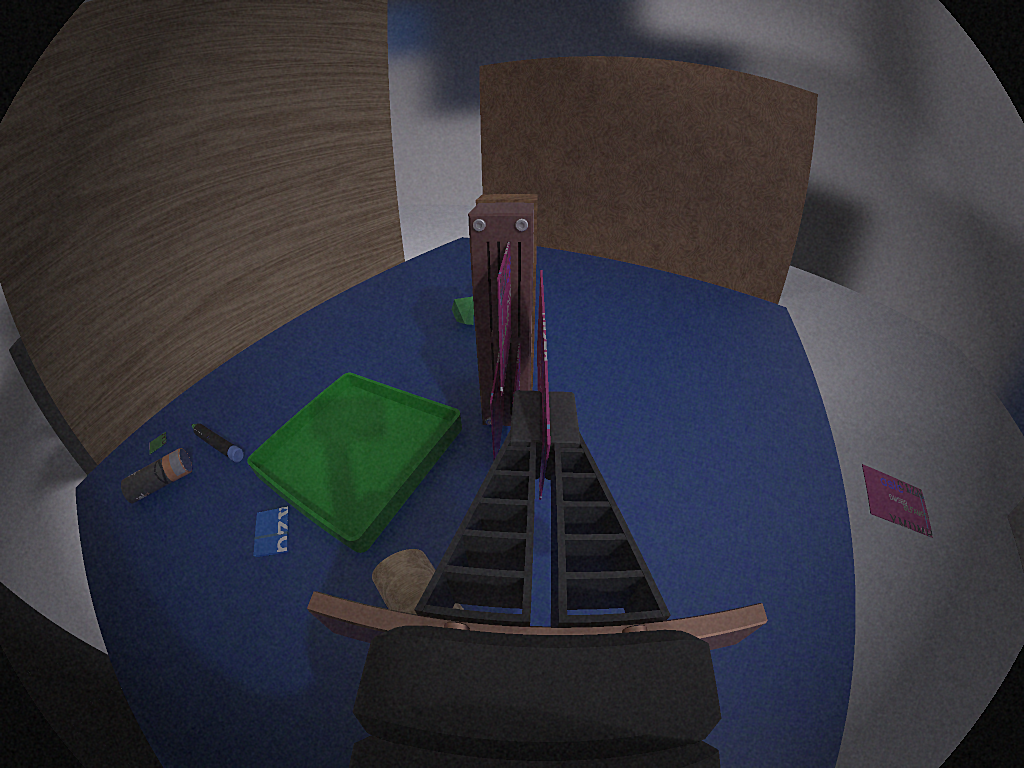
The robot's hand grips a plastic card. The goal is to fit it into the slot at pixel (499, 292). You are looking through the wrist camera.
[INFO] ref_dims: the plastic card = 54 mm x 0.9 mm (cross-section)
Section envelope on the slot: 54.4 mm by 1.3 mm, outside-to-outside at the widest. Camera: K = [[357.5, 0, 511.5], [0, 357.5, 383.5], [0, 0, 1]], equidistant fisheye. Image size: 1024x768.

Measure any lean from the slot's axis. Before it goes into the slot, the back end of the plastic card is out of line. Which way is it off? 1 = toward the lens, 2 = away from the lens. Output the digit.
2
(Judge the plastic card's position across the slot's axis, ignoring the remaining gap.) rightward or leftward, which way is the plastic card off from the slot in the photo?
rightward
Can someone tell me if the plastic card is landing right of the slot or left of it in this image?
It's landing right of it.
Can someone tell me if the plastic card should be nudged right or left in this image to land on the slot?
It should be nudged left.
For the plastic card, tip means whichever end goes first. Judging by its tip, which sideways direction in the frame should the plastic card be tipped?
Right
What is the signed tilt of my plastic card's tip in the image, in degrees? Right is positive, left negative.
-4°
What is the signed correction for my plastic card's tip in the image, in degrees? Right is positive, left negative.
4°
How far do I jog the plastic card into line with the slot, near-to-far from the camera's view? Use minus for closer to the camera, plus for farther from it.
-4.9 mm
